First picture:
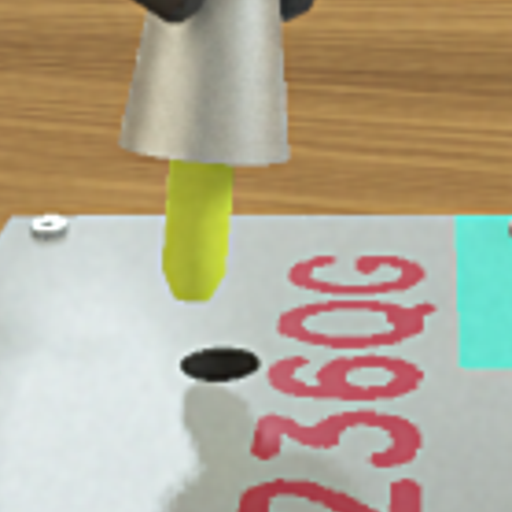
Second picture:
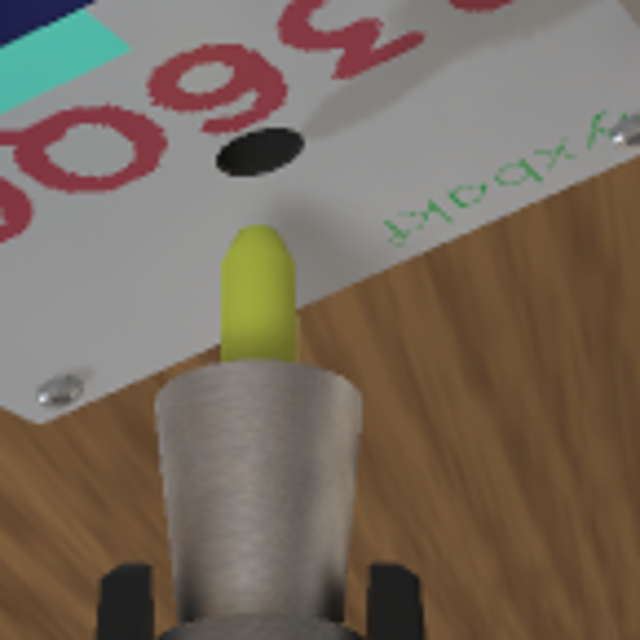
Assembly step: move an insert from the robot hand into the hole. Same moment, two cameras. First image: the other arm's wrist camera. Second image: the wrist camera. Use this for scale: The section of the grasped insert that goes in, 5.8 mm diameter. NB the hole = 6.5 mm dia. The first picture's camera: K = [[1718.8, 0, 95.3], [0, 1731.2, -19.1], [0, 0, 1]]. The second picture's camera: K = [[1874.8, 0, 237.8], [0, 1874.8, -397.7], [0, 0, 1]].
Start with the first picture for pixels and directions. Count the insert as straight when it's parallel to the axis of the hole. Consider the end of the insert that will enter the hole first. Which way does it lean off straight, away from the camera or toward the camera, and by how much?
Toward the camera, 10°
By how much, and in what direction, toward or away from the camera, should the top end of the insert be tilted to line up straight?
10° toward the camera
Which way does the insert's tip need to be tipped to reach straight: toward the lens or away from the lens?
Away from the lens, by 10°.
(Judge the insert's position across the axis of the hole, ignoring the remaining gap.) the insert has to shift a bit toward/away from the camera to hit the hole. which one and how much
toward, 3.2 mm
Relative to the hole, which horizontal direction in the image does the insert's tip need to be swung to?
Right
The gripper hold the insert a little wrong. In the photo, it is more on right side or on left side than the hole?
Left side
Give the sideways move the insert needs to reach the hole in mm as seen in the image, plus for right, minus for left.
+2.2 mm
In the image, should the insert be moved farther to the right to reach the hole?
Yes
